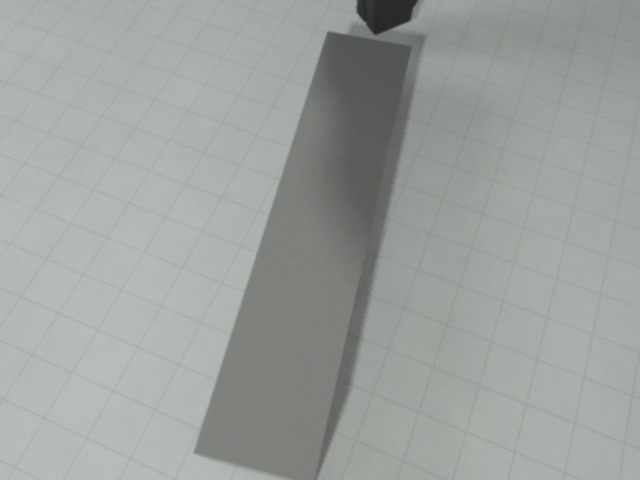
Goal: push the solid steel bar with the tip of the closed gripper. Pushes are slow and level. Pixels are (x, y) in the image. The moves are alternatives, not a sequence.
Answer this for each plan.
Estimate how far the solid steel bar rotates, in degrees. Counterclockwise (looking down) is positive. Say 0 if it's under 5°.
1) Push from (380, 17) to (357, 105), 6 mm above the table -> 0
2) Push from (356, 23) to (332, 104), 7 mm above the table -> 0
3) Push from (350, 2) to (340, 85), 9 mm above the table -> 0
